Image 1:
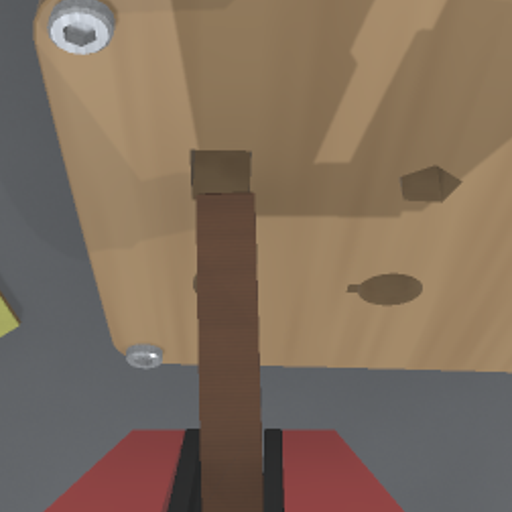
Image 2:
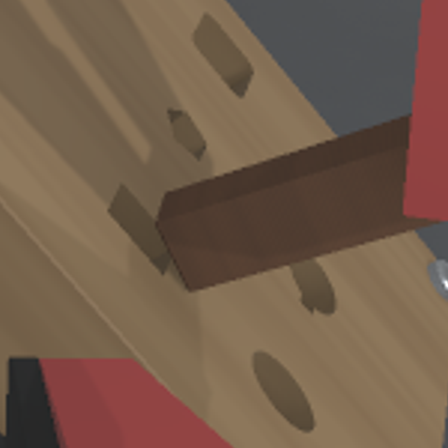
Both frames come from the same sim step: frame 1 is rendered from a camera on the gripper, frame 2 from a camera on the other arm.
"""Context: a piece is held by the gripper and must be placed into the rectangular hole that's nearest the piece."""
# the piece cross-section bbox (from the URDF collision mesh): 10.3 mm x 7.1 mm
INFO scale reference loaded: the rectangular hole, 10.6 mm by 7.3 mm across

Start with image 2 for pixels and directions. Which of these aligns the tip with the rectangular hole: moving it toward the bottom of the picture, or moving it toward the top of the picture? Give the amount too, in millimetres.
up, 3.6 mm
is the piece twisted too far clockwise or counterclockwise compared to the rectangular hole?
counterclockwise
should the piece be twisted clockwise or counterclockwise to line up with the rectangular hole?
clockwise
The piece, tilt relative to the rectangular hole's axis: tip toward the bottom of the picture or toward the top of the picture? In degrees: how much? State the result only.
up, 14.3°
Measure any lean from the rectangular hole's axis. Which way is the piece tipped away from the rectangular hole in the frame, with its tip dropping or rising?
rising
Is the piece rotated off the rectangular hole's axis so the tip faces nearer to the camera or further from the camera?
nearer
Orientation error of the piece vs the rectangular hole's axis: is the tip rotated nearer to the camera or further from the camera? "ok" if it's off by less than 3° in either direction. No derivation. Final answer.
nearer
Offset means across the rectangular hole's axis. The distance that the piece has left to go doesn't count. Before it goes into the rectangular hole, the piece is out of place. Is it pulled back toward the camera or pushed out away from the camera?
Pushed out
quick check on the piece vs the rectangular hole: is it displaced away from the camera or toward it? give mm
away from the camera, 2.1 mm
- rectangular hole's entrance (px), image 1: (220, 176)
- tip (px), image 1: (227, 205)
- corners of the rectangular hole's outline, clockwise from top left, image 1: (189, 149), (251, 151), (249, 201), (192, 200)
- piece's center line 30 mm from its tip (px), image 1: (232, 442)
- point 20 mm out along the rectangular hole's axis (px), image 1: (215, 319)
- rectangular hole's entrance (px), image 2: (142, 228)
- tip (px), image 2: (175, 243)
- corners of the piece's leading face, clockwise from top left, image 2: (162, 193), (196, 261), (188, 293), (153, 223)
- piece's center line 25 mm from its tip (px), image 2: (382, 180)
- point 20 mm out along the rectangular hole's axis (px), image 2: (279, 142)
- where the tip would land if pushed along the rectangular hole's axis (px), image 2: (165, 249)
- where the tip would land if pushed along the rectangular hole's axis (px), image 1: (227, 195)
